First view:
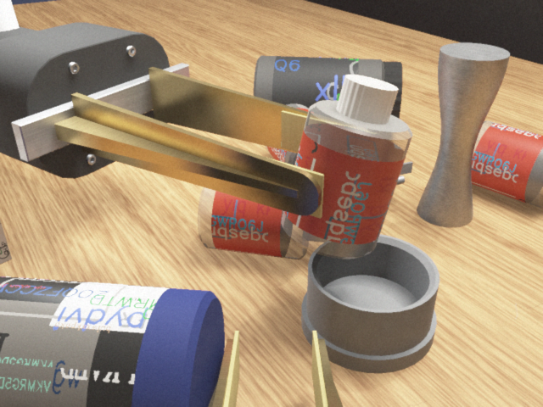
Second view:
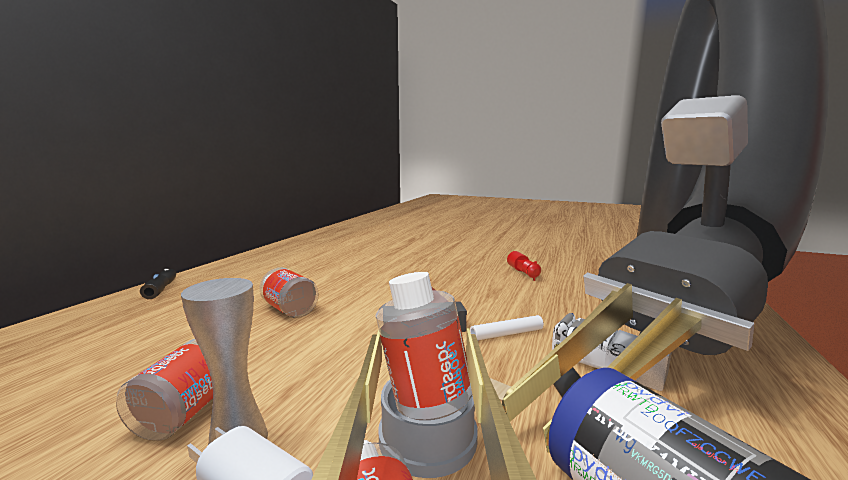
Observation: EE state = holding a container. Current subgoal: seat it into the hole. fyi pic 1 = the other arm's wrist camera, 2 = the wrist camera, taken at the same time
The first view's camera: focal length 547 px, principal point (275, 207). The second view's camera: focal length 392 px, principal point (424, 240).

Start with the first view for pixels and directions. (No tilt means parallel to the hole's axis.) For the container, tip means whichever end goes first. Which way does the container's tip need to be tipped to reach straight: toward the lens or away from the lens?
Away from the lens, by 8°.
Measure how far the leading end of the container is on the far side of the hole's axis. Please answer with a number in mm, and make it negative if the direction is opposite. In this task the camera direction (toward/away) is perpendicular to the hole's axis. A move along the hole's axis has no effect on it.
4.8
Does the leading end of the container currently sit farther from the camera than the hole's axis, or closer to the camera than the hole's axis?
Farther
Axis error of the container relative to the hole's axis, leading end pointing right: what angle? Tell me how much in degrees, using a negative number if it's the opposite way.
-11
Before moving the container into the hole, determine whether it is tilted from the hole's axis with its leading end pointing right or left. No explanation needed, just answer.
Left
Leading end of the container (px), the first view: (327, 235)
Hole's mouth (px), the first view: (372, 268)
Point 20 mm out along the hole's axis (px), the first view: (377, 225)
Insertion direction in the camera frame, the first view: [0.00, 0.86, 0.51]
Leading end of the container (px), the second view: (435, 399)
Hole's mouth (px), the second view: (428, 393)
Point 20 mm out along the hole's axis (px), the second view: (428, 360)
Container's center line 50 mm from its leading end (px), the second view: (413, 301)
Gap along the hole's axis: 10.2 mm
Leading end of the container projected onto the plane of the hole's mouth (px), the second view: (435, 417)
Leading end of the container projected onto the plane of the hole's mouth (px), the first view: (326, 256)
